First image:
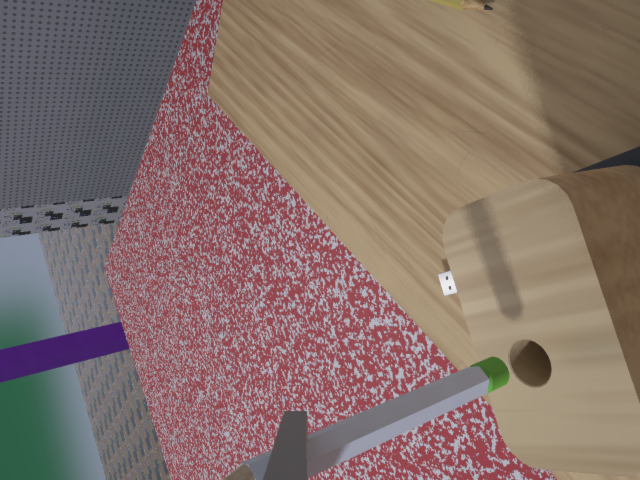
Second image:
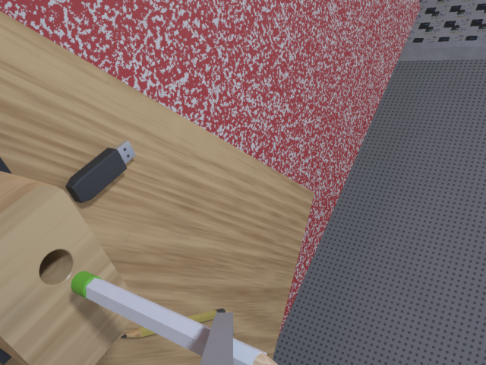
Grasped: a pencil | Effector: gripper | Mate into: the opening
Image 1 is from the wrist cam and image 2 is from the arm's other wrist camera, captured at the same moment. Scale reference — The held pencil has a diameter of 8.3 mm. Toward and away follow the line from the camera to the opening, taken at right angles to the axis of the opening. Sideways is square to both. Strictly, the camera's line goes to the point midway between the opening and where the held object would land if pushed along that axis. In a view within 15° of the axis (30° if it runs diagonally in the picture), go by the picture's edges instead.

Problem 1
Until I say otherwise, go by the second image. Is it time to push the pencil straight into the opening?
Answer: Yes. It's lined up and straight, so push it straight in.
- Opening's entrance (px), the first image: (529,362)
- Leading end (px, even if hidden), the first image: (498,370)
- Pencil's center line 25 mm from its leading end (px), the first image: (436,398)
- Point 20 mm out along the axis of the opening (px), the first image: (484,383)
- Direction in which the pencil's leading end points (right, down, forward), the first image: [0.80, -0.15, 0.58]
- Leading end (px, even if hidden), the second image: (79,281)
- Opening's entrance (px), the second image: (57,267)
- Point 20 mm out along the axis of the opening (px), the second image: (88,282)
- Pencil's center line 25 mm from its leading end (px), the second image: (124,302)
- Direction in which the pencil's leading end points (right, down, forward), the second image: [-0.80, -0.15, 0.58]
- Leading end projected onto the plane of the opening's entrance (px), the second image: (58,271)
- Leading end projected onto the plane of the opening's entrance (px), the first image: (528,357)
